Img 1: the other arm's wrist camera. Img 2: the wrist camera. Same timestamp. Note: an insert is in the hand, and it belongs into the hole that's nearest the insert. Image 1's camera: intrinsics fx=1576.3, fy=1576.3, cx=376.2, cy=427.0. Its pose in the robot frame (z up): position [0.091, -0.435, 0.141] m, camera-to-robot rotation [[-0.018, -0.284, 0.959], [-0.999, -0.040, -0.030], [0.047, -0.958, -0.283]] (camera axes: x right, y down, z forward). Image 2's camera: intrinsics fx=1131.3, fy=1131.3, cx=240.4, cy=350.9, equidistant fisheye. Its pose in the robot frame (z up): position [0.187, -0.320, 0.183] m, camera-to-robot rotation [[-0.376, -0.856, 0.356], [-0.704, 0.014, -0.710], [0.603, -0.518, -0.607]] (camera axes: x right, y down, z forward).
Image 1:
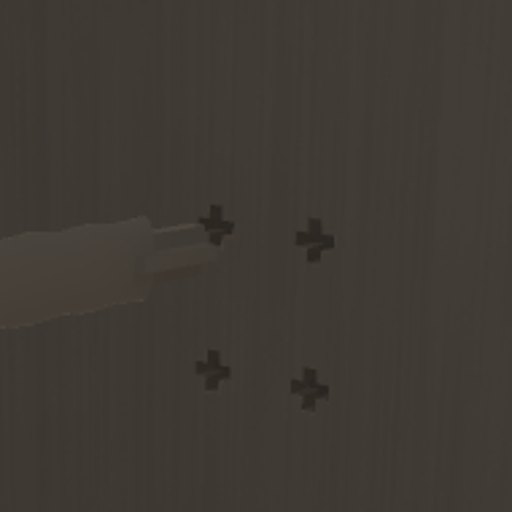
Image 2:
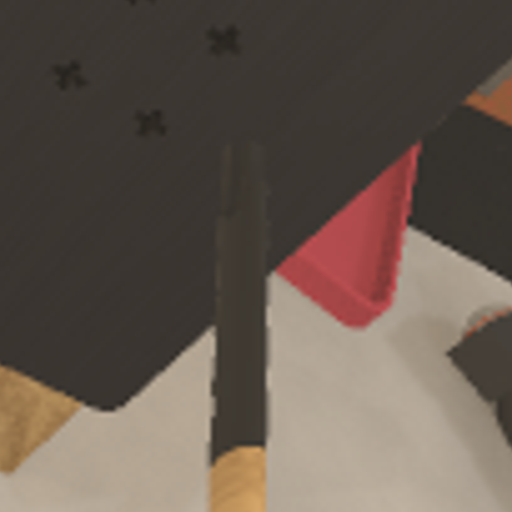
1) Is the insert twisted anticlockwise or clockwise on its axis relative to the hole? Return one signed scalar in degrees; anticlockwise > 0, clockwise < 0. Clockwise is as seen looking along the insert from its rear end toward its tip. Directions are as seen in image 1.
-1
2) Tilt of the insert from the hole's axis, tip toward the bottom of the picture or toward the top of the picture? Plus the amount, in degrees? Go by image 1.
1° down
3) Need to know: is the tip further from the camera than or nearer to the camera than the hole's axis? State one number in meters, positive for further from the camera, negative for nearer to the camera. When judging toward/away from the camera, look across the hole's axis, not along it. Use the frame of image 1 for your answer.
-0.0031
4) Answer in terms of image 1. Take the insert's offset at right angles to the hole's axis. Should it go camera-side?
No.
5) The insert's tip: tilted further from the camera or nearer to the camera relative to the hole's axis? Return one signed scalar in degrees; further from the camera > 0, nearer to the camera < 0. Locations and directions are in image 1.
0
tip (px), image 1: [197, 249]
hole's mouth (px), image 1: [314, 241]
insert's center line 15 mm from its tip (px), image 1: [109, 264]
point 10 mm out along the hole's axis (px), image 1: [270, 252]
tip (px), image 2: [243, 155]
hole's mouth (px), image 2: [224, 42]
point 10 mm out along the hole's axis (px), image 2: [221, 81]
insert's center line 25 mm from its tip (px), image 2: [241, 295]
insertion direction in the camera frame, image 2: [0.03, -0.75, 0.67]
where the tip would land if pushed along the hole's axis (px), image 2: [249, 36]
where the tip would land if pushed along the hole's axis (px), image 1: [330, 219]
